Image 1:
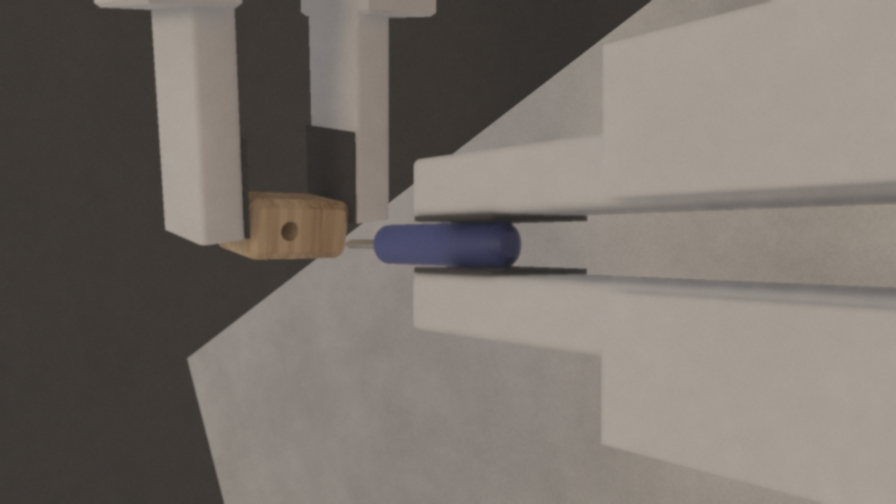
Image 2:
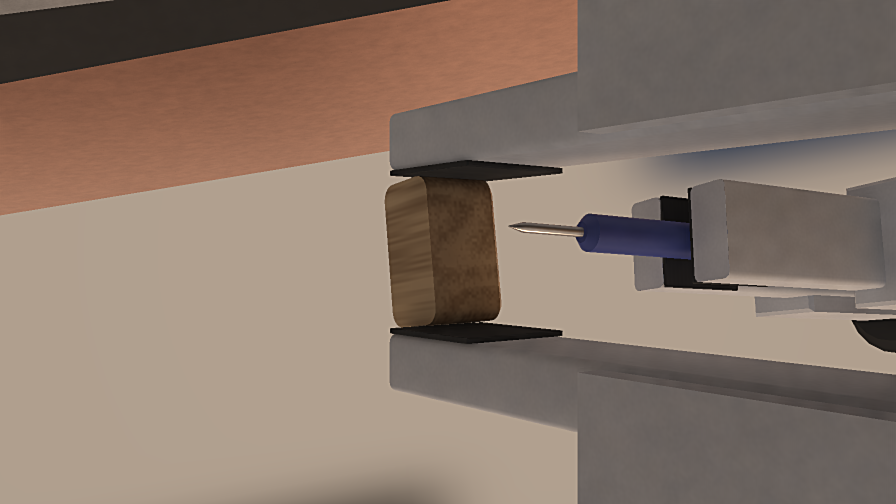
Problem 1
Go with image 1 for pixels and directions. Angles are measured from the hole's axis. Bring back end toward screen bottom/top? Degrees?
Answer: Toward screen bottom, 8°

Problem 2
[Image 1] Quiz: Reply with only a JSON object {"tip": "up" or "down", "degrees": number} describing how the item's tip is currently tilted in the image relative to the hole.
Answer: {"tip": "down", "degrees": 8}

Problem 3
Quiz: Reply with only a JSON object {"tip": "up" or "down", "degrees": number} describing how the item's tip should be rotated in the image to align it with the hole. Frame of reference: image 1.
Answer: {"tip": "up", "degrees": 8}

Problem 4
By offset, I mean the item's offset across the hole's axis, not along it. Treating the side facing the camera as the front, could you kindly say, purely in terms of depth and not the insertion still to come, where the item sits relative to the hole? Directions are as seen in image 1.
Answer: Behind it

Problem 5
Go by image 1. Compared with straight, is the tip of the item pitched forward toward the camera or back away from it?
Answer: The tip is pitched back away from the camera.
